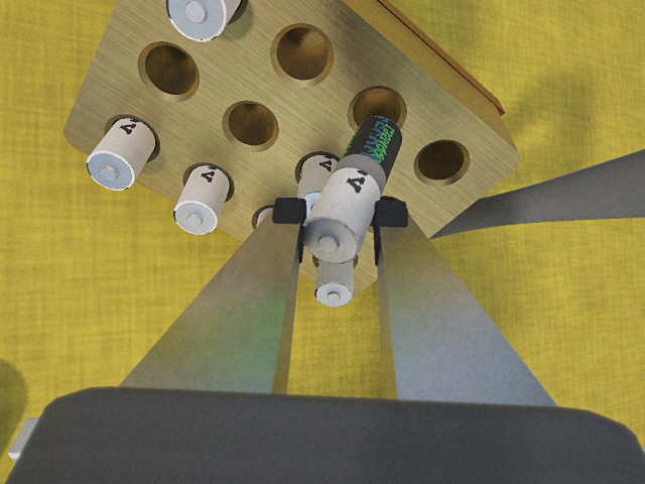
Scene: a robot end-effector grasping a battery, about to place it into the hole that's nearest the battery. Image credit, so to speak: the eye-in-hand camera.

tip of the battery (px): [379, 137]
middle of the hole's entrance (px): [376, 114]
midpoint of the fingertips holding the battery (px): [340, 211]
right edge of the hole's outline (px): [401, 111]
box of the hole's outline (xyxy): [352, 91, 401, 136]
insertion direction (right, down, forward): [0.05, -0.67, 0.74]
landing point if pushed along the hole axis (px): [378, 125]
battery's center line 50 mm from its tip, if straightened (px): [388, 248]
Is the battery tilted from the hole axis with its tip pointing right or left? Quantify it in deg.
right, 15°
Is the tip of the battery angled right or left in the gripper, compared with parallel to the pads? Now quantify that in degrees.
right, 15°
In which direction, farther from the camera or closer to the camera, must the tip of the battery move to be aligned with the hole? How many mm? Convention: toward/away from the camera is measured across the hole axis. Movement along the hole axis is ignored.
closer, 3.7 mm
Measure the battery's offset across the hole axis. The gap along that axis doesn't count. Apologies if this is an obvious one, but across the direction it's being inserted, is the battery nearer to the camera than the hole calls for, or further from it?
further
